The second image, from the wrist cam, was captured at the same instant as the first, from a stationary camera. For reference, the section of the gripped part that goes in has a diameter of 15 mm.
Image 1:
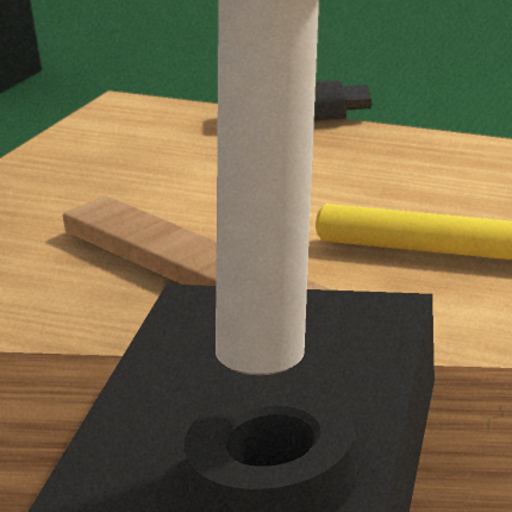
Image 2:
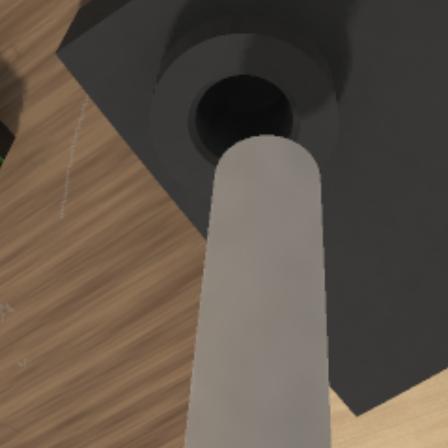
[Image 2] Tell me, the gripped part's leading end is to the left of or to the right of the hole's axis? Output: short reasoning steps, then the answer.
Leading end at (267, 177), hole at (244, 123)
Gap along the axis ≈ 13.9 mm
Pushed straight in, it lands at (266, 136)
Its miss has a component of 22.4 px to the right
Scale that way ≈ 6.48 px/mm
Offset = 22.4 / 6.48 = 3.5 mm
Answer: right
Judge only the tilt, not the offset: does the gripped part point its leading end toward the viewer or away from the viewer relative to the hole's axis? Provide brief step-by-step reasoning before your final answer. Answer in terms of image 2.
If it were straight, the gripped part would be seen about 27° from end-on
It's seen about 33° from end-on
Its back end leans 33 - 27 = 6° away from the viewer, so its leading end points toward the viewer
Answer: toward
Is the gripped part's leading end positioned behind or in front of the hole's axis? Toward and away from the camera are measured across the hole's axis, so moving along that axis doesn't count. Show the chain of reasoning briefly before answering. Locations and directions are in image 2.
Image 2: leading end at (267, 177), hole at (244, 123)
Image 1: leading end at (259, 355), hole at (270, 435)
Let g be the gap along the axis, d the offset away from image 2's camera, and s the offset to the right in image 2
s ≈ 3.5 mm
In image 2 it looks 7.6 mm out along the axis: 0.41 g + 0.91 d - 0.02 s = 7.6
In image 1 it looks 13.6 mm out along the axis: 0.81 g + 0.37 d + 0.45 s = 13.6
Solving: g = 13.8 mm, d = 2.2 mm
Answer: behind
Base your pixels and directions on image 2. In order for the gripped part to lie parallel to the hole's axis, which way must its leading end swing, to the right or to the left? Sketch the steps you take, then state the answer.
Leading end at (267, 177)
30 mm back along its center line: (262, 315)
If it were straight, that would be at (270, 293)
The difference has a component of 8.0 px to the left
At about 8.52 px/mm, that's 8.0 / 8.52 = 0.9 mm
Its back end leans asin(0.9 / 30) = 2° that way, so its leading end points to the right
Answer: left
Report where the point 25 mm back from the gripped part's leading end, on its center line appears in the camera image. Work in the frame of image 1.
(263, 222)
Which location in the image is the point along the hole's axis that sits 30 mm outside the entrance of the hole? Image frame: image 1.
(255, 285)
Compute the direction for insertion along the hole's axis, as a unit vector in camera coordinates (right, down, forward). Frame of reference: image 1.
[-0.01, 0.89, 0.45]
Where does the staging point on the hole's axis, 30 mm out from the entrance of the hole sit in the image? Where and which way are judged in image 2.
(242, 218)
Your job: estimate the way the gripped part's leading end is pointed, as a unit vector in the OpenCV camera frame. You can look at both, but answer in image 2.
[0.00, -0.46, 0.89]
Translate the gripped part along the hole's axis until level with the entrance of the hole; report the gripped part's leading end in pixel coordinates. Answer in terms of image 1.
(266, 421)
